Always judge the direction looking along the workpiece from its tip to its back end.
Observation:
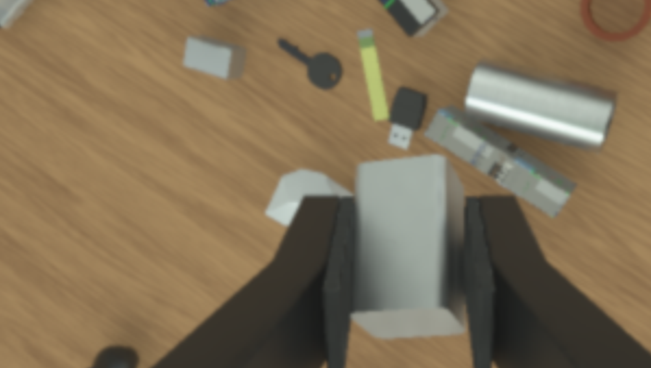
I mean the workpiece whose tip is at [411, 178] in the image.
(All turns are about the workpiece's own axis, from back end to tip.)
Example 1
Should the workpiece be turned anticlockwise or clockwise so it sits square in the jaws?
anticlockwise
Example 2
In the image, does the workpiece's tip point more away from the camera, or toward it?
away
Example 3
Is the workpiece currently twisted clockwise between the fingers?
yes
